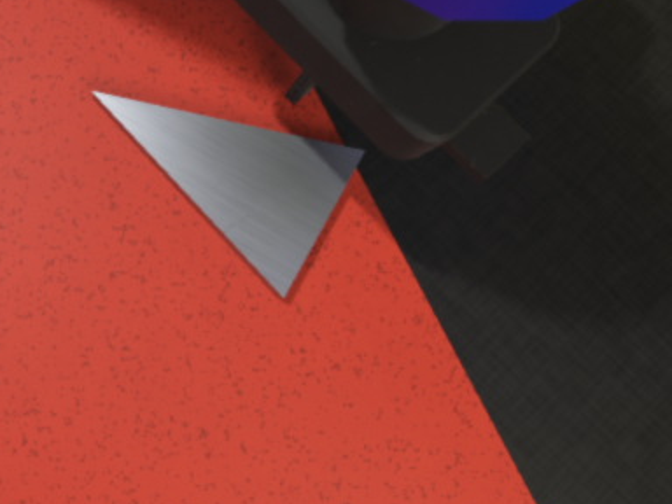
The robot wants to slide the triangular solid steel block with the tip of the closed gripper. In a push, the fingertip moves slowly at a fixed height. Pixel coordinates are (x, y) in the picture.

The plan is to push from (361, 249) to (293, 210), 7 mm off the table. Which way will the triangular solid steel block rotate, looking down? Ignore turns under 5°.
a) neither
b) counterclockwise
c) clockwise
a
